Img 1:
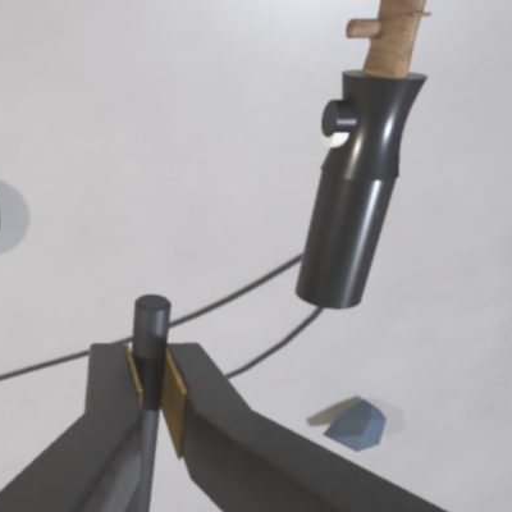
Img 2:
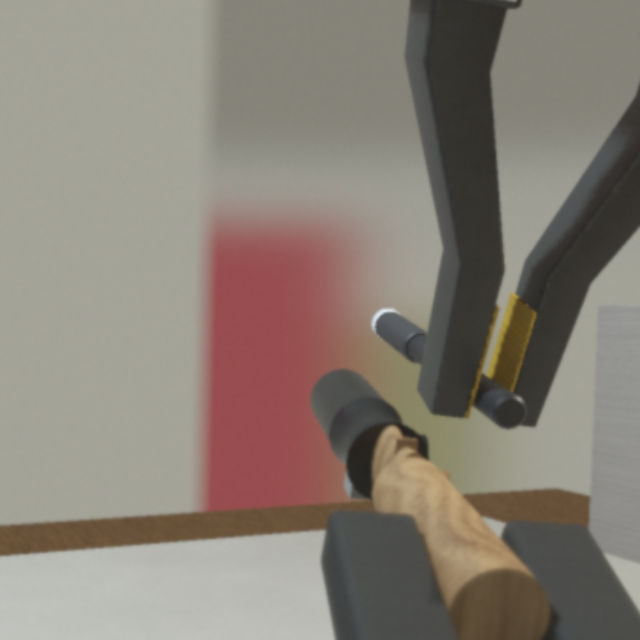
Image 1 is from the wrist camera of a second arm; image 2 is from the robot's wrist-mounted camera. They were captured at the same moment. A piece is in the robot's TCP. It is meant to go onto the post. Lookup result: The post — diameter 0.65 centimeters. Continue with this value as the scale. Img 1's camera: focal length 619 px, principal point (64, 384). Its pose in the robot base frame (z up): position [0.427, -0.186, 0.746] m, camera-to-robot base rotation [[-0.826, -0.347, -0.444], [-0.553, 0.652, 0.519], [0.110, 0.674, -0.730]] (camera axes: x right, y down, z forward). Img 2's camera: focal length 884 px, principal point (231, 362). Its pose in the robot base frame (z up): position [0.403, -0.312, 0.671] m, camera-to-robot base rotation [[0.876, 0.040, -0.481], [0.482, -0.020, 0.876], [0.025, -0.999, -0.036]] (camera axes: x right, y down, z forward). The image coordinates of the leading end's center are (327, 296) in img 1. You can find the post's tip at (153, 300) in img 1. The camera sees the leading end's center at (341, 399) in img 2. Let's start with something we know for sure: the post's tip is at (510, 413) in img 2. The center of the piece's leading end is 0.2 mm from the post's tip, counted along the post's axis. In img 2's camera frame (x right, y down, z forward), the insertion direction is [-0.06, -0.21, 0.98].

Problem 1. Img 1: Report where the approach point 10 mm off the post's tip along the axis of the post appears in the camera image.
(158, 246)
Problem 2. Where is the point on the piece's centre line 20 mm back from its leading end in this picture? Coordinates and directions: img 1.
(356, 183)
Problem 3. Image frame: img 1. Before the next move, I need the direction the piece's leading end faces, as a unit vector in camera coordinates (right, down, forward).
[0.00, 0.84, 0.54]
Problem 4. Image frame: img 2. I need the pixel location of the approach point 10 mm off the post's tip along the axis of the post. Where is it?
(532, 428)
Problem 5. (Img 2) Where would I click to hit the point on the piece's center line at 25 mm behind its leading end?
(371, 440)
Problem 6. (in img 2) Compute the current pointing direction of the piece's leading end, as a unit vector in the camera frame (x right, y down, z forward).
[-0.06, -0.21, 0.98]
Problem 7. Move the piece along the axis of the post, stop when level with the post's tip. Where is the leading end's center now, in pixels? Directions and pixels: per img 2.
(341, 398)
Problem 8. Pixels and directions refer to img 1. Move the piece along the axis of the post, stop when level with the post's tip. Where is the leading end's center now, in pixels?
(326, 297)
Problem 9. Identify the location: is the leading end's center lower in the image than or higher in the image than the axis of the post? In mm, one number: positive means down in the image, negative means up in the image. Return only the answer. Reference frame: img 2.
-3
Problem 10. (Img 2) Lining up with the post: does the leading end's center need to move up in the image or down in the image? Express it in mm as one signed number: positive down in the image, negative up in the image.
+3
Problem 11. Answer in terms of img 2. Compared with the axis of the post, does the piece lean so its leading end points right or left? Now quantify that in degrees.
0.0°
